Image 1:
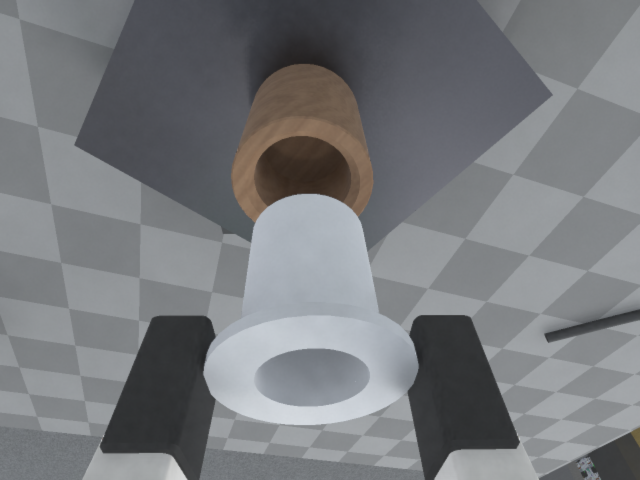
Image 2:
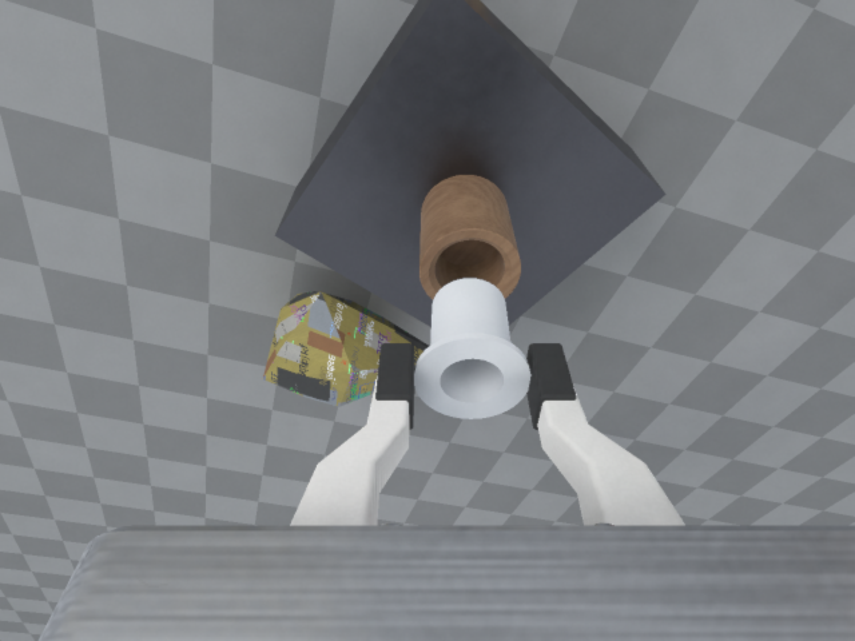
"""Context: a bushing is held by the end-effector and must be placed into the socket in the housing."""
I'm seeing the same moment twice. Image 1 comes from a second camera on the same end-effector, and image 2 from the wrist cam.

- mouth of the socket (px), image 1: [302, 185]
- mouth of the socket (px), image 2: [470, 273]
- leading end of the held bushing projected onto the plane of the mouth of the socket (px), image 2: [465, 271]
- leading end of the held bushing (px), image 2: [468, 308]
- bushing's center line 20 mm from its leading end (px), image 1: [310, 320]
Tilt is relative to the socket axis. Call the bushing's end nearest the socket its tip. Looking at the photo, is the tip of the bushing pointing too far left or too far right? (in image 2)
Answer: It's pointing too far right.
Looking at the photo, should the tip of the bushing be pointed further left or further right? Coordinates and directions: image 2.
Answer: It should be pointed further left.
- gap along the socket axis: 19 mm
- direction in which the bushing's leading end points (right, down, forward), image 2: [0.03, -0.65, 0.76]
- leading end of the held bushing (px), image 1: [308, 239]
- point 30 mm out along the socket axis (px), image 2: [476, 334]
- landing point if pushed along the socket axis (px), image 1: [309, 188]
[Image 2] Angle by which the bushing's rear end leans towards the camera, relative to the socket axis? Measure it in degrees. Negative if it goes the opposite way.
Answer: +1
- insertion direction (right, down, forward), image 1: [-0.02, -0.65, 0.76]
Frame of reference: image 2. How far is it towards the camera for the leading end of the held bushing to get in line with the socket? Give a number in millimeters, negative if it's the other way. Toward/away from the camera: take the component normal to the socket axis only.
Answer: -1
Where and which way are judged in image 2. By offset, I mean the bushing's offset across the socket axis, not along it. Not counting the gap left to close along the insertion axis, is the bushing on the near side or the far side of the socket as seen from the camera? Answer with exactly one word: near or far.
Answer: near
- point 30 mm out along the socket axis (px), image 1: [298, 275]
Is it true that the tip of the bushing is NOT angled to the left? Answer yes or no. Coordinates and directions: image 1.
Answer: no
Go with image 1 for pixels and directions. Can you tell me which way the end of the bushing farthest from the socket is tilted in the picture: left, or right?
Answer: Right
